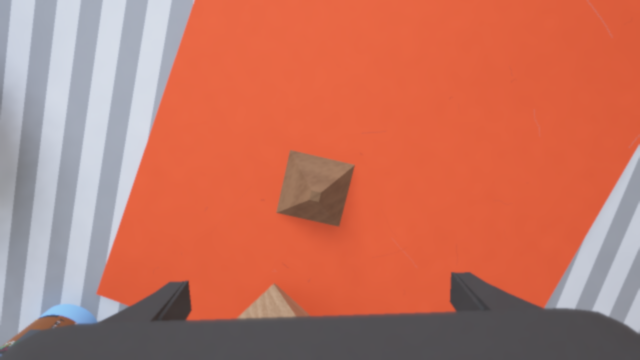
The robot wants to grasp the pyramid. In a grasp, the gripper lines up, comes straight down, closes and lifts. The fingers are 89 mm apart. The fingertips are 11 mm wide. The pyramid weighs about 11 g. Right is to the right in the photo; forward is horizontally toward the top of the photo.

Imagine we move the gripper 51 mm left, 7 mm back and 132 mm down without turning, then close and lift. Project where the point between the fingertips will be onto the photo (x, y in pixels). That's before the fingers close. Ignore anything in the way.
[243, 207]

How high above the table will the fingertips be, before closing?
14 mm

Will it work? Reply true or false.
false

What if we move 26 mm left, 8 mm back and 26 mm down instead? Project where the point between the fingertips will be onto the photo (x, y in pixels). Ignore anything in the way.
[256, 280]

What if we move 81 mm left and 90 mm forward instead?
[44, 11]
